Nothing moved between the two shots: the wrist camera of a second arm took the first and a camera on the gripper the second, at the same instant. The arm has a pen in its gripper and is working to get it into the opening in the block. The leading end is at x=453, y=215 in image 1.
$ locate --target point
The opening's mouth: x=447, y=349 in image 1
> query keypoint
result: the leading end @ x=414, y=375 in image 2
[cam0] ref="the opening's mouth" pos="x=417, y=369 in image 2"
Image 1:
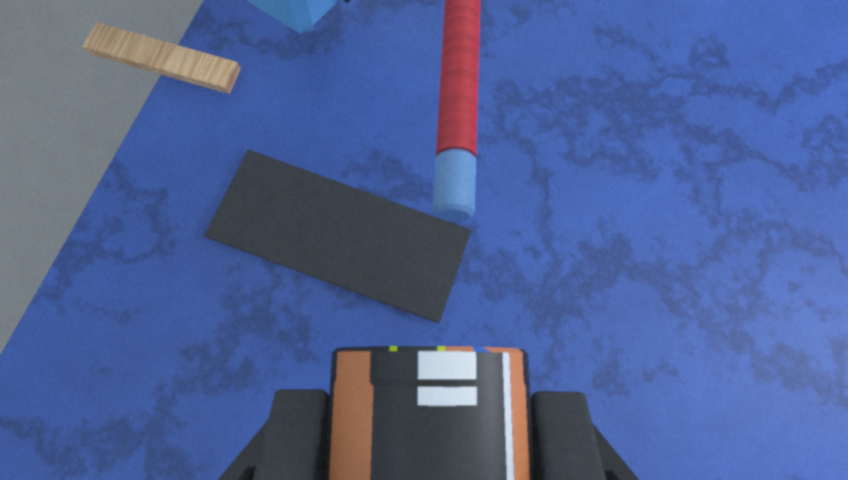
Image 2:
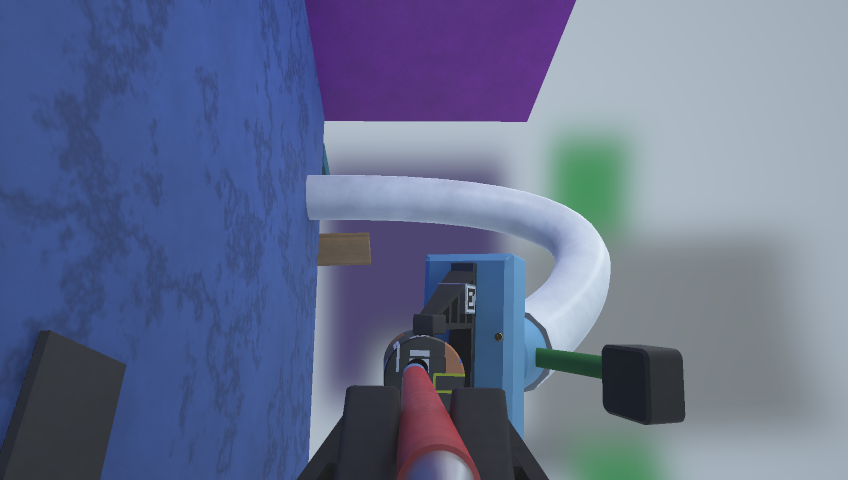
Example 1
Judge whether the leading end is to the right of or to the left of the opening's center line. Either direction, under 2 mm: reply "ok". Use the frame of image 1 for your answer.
ok

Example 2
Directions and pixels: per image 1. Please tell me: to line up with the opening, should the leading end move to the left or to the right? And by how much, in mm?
left, 1 mm

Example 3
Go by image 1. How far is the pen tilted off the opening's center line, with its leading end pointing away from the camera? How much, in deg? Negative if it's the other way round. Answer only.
-3

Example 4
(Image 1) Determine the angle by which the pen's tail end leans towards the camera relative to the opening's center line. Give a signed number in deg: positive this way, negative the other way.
-3

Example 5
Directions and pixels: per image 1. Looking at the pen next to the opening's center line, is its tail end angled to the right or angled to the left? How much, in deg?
right, 3°

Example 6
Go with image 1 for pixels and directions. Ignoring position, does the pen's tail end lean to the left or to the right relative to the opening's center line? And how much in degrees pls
right, 3°

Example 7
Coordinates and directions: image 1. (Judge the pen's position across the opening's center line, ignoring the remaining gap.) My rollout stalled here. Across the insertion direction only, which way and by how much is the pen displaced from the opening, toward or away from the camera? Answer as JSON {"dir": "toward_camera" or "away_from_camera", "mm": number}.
{"dir": "away_from_camera", "mm": 3}

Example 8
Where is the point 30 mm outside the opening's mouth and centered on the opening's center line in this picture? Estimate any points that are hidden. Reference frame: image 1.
x=446, y=210

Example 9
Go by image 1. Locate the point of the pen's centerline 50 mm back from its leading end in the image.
x=461, y=35

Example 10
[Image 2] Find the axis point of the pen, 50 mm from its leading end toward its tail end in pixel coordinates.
x=417, y=391

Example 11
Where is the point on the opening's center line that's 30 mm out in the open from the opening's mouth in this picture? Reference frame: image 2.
x=422, y=379

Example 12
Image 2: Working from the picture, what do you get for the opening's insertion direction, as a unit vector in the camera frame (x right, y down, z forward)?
[-0.09, 0.14, 0.99]

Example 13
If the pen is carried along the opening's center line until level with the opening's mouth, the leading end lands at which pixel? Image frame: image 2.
x=410, y=366

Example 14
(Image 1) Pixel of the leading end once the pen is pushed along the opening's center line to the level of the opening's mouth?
x=454, y=350

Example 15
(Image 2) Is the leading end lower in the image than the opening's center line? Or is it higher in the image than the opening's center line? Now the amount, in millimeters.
higher, 2 mm
